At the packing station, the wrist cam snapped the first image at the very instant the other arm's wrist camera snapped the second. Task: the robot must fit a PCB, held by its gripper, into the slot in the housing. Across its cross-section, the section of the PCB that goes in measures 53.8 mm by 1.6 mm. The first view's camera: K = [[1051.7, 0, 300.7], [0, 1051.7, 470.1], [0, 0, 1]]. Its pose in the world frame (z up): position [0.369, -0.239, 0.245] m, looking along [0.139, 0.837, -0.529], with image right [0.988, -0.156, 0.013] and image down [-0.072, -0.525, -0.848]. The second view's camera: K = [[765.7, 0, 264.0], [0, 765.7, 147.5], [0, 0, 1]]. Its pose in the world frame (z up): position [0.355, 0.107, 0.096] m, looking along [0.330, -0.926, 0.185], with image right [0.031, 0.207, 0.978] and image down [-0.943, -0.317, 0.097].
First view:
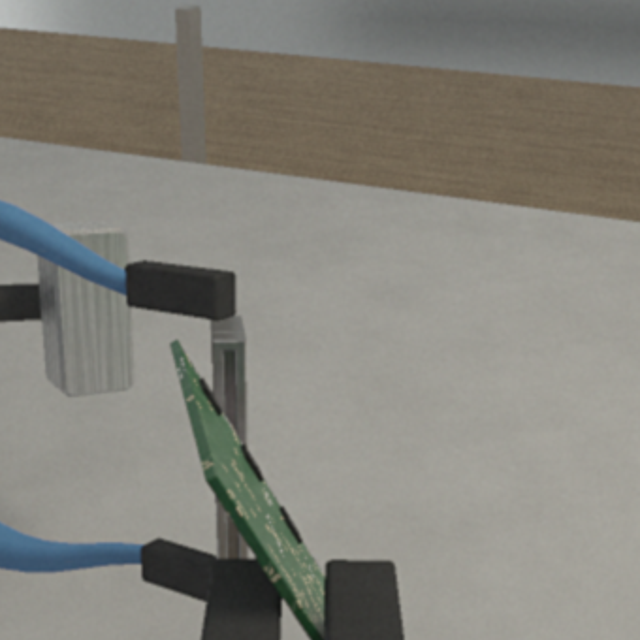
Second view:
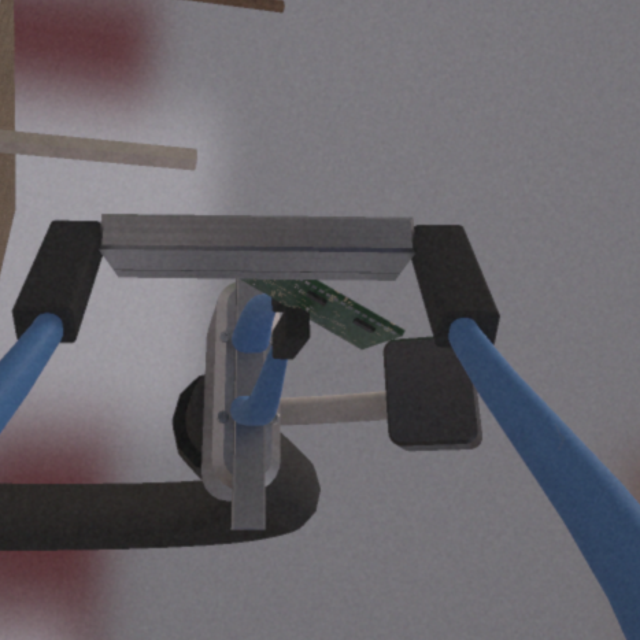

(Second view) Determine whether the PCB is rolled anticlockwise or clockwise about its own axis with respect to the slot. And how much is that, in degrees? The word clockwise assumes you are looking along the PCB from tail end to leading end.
anticlockwise, 29°

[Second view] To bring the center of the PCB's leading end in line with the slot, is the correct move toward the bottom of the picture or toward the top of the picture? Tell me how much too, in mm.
down, 2.5 mm

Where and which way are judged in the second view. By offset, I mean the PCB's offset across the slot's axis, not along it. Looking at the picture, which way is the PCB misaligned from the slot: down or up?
Up

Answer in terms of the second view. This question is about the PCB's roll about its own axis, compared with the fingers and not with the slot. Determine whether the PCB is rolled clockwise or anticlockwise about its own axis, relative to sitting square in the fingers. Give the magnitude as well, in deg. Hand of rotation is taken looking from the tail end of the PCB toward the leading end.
anticlockwise, 29°

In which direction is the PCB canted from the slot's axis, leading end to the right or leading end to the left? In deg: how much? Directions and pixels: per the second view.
right, 1°

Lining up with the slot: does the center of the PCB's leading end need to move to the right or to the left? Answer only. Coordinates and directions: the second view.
left

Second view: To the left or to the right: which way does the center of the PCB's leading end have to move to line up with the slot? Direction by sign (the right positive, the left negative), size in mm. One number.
-12.2

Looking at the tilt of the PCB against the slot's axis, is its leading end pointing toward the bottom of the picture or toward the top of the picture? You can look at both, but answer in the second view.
down

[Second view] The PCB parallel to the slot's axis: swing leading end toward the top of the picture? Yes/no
yes

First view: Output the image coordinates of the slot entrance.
(231, 479)

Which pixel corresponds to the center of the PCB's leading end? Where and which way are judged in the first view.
(249, 462)

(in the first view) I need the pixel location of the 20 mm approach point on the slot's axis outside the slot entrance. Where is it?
(235, 516)

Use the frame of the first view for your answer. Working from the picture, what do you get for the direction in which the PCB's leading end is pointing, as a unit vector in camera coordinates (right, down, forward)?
[-0.18, -0.37, 0.91]

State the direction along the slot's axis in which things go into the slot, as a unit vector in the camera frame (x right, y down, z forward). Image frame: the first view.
[-0.10, -0.35, 0.93]

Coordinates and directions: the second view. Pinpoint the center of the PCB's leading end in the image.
(306, 277)

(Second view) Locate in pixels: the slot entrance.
(257, 263)

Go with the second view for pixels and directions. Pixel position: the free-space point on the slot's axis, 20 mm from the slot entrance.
(256, 284)

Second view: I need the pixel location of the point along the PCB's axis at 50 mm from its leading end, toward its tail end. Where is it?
(292, 300)

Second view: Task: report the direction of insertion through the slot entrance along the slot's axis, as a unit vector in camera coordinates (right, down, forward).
[0.01, -0.39, -0.92]

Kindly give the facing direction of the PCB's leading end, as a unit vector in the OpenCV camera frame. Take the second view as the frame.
[0.04, -0.30, -0.95]

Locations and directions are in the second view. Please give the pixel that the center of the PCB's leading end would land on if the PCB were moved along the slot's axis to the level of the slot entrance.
(313, 252)

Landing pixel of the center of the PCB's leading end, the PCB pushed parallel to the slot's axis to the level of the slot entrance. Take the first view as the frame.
(243, 423)
